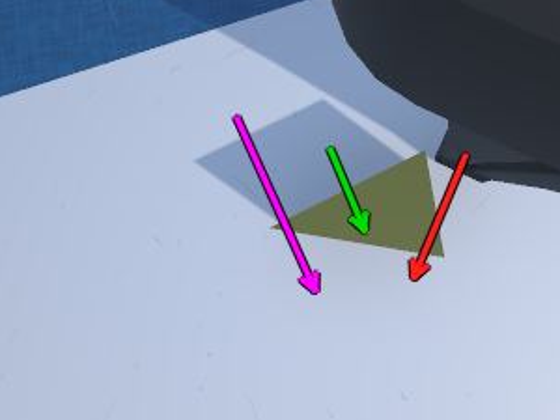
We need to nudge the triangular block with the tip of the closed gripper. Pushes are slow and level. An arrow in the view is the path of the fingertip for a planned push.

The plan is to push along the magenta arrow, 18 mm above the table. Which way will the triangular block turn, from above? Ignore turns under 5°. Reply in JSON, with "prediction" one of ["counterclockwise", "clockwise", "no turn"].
{"prediction": "counterclockwise"}
